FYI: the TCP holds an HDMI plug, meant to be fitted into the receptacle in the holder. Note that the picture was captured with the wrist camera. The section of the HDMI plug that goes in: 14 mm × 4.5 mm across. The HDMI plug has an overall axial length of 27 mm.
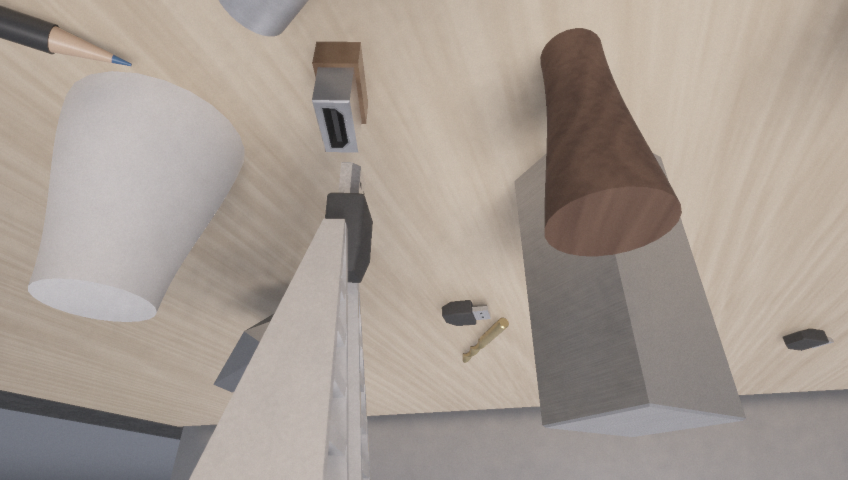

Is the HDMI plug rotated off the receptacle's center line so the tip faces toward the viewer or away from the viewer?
toward
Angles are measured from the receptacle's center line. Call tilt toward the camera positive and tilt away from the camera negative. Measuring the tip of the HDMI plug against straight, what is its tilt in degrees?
+13°
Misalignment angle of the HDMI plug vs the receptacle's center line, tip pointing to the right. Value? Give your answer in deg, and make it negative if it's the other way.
-1
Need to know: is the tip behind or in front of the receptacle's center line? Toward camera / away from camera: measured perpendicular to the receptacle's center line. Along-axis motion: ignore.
behind
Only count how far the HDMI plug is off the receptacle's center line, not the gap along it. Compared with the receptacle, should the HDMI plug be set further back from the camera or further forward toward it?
Further forward
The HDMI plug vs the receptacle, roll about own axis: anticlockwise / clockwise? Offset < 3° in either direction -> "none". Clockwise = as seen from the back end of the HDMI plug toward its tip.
none
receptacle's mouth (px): x=336, y=129
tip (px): x=354, y=174
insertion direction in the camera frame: [0.01, -0.86, 0.51]
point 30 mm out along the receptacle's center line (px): x=322, y=227
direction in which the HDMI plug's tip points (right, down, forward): [0.03, -0.95, 0.30]
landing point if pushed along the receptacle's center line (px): x=358, y=141
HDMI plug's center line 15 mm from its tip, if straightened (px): x=349, y=223
